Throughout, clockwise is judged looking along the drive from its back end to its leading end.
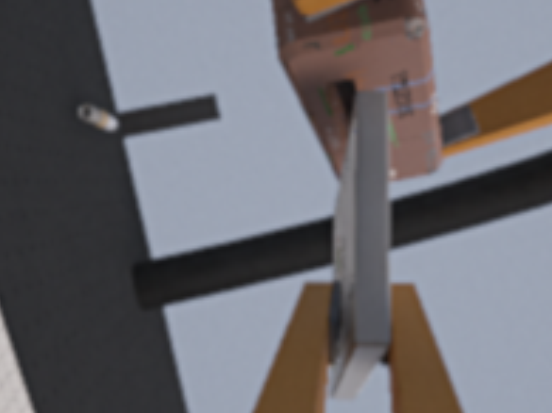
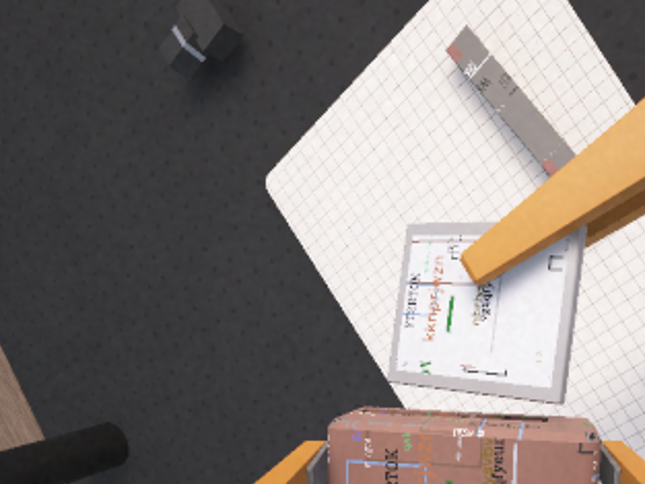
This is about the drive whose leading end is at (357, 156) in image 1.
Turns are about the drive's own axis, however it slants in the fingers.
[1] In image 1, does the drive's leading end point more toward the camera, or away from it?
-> Away
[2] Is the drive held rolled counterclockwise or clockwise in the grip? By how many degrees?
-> 6 degrees clockwise
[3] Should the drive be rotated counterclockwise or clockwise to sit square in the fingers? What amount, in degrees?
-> 6 degrees counterclockwise
